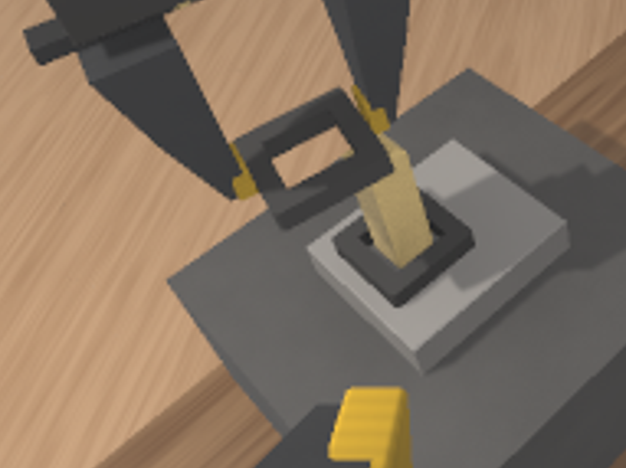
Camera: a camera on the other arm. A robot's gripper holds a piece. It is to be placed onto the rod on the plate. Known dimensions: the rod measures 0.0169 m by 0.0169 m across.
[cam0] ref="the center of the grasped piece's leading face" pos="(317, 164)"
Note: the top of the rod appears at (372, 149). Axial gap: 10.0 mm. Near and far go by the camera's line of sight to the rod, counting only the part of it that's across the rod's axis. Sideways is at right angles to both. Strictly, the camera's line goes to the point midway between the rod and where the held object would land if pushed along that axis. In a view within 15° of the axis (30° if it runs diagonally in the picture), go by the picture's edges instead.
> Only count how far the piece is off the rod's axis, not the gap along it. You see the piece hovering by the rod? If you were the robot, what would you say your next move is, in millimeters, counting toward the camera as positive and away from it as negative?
-7.8 mm
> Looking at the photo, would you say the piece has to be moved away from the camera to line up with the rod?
Yes
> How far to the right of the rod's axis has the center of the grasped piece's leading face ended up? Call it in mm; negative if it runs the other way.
-19.4
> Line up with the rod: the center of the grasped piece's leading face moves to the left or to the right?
Right
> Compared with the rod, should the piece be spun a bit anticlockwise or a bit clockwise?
anticlockwise
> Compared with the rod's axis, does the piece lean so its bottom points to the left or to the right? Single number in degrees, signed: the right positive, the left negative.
+2
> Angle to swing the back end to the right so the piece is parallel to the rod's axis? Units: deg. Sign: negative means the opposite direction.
+2
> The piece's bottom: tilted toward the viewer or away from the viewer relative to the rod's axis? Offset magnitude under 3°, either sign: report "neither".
neither
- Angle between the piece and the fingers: 2°
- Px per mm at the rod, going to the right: 2.8
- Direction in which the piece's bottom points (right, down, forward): [0.14, 0.67, 0.73]
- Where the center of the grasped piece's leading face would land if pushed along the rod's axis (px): (325, 183)
